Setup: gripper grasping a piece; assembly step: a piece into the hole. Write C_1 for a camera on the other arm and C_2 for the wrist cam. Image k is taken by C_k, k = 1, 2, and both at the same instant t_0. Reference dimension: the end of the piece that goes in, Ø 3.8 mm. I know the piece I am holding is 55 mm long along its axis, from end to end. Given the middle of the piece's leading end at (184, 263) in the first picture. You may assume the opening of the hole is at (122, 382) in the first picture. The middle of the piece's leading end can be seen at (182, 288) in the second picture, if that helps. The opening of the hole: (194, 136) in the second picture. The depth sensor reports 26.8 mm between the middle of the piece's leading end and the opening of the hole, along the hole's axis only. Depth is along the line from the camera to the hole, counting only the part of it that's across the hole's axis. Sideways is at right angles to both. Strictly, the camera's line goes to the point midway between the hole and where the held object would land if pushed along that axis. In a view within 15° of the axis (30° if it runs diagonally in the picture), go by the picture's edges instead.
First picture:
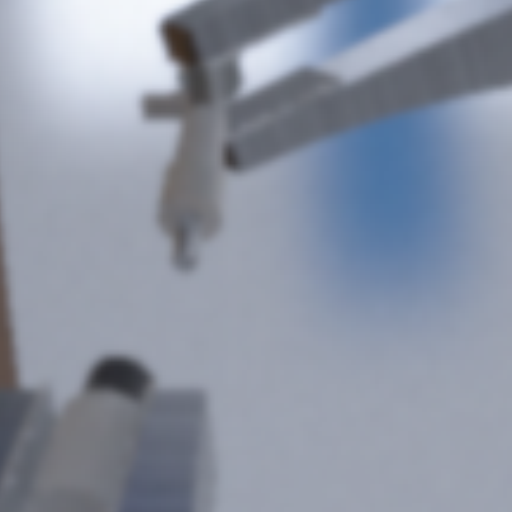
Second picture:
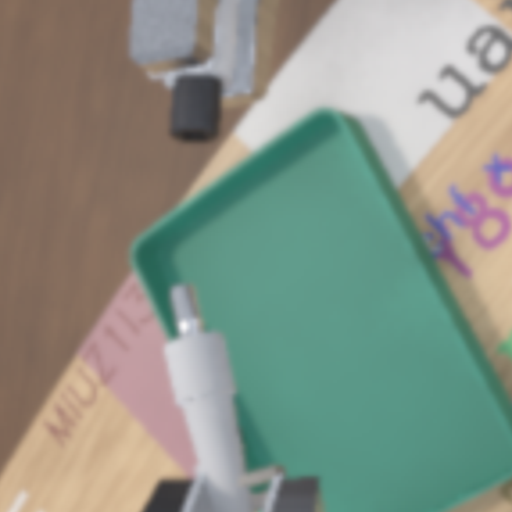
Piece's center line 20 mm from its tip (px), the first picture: (196, 169)
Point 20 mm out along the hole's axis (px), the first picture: (151, 297)
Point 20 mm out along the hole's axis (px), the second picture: (187, 252)
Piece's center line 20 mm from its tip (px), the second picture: (209, 409)
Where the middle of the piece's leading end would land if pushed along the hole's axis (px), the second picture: (190, 128)
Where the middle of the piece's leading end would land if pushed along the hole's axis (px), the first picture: (148, 373)
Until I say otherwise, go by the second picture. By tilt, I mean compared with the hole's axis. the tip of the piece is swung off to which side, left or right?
left
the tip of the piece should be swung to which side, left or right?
right
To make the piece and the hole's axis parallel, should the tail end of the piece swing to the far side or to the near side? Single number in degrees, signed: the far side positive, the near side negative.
5
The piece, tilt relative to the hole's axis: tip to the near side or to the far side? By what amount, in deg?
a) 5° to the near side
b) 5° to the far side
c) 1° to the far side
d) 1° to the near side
b
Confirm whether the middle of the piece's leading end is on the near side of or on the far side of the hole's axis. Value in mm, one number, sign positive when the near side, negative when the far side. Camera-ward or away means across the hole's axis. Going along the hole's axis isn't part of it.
3.8
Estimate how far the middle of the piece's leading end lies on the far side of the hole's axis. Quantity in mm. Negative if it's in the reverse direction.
-3.8
